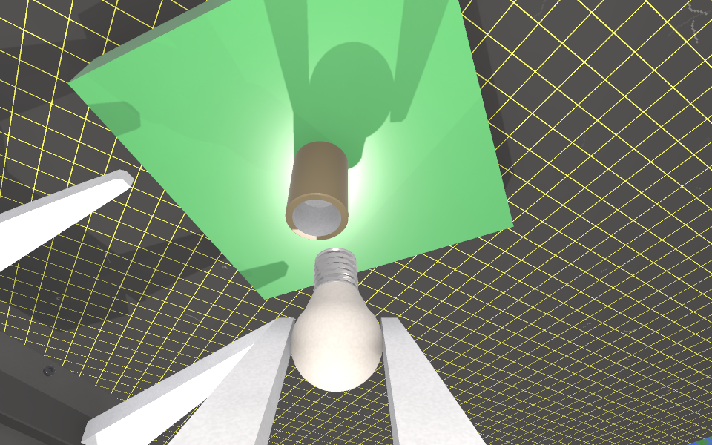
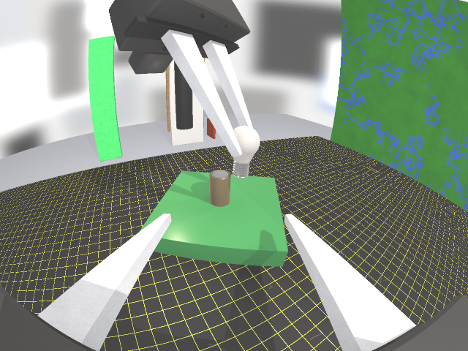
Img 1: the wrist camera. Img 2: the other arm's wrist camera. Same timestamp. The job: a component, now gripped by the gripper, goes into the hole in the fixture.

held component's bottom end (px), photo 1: (335, 260)
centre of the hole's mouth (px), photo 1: (316, 218)
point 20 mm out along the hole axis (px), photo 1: (312, 267)
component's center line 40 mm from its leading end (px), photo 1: (337, 377)
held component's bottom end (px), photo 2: (240, 174)
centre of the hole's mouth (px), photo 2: (220, 174)
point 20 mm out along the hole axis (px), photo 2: (220, 152)
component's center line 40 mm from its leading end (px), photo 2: (245, 129)
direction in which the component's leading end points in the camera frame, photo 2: [-0.09, 0.89, 0.44]
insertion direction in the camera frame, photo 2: [-0.04, 0.89, 0.45]
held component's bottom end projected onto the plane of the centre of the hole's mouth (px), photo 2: (240, 176)
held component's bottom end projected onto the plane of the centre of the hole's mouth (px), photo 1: (335, 257)
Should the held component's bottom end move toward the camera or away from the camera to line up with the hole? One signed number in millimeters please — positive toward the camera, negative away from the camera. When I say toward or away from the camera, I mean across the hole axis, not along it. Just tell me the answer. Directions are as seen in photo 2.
-3.5
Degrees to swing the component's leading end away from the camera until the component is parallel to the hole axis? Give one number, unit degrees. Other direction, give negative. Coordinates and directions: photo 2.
1
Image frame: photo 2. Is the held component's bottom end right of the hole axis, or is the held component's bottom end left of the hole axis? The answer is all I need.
right
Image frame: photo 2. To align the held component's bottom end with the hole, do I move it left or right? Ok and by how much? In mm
left, 17.5 mm
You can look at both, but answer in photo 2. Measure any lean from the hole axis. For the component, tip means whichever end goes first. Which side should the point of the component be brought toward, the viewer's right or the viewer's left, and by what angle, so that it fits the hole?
The viewer's right, 3°
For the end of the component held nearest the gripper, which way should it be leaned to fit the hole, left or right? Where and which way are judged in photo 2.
left
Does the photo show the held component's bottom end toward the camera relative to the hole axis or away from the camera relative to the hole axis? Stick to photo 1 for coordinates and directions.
away
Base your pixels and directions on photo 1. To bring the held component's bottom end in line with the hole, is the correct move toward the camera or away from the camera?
toward
